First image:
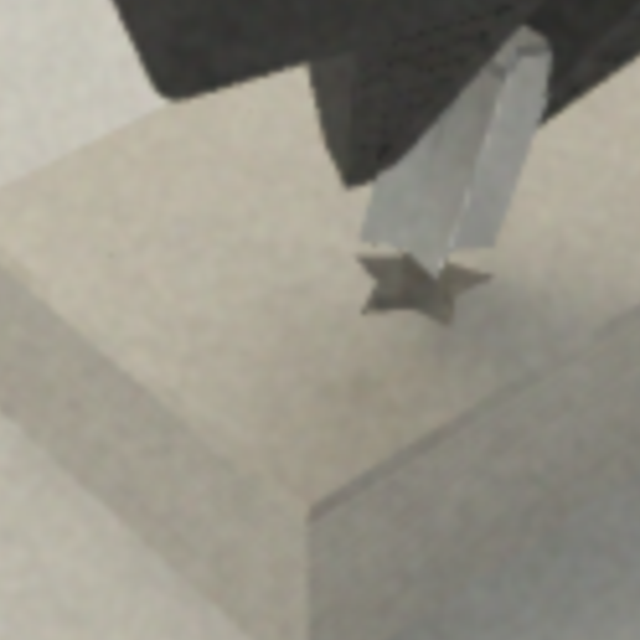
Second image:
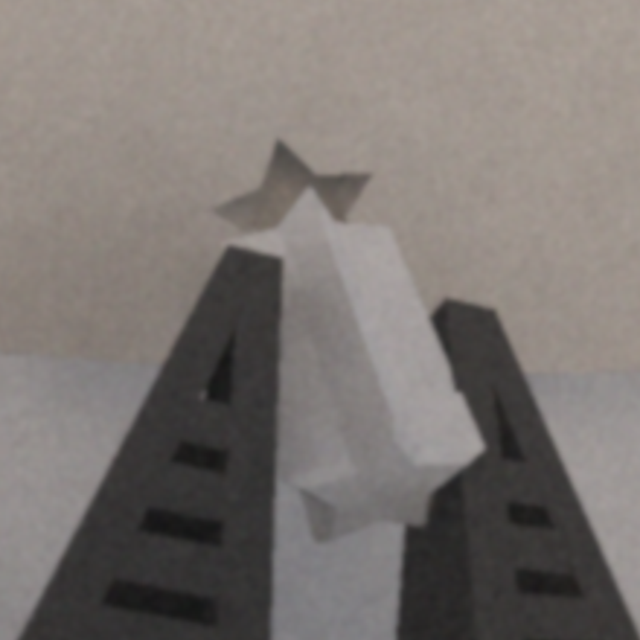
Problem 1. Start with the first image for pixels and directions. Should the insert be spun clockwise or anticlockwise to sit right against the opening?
anticlockwise
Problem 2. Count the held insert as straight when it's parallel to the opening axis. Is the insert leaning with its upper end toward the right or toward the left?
Its upper end is leaning toward the right.
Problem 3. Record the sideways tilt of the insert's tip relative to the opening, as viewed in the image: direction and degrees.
Left, 12°
